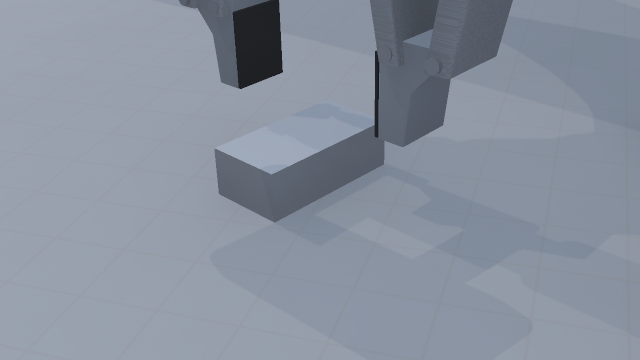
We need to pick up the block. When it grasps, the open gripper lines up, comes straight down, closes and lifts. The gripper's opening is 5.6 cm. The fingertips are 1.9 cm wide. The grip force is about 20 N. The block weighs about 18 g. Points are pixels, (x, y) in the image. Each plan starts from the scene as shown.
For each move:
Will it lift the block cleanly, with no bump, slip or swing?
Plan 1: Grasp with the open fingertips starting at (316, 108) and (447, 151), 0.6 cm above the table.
No
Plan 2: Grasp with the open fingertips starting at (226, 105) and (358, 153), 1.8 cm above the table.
No
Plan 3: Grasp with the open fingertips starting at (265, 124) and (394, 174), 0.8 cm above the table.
Yes
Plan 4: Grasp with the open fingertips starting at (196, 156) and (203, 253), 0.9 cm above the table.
No
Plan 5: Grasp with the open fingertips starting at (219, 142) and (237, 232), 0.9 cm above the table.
No
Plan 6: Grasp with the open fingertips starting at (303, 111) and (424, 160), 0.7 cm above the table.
Yes
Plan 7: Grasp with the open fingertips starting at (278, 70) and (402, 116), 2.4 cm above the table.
No
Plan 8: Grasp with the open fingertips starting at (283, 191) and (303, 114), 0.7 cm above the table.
No
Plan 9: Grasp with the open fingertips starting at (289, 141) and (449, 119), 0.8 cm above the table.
No
